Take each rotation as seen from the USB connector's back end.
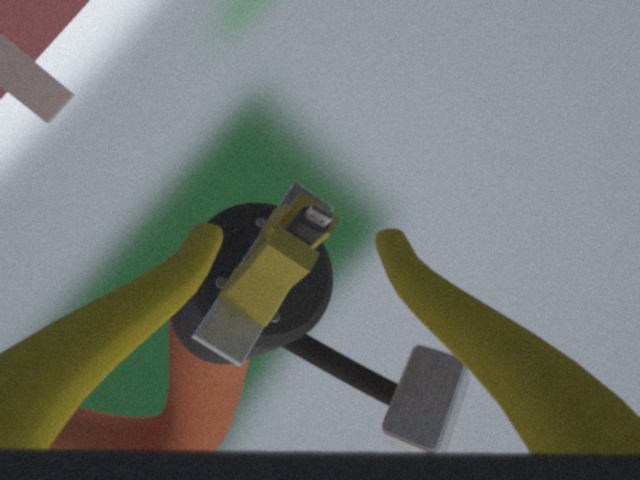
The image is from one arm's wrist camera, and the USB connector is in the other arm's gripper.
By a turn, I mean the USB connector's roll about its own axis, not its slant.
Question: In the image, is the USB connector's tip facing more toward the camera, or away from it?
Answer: Toward
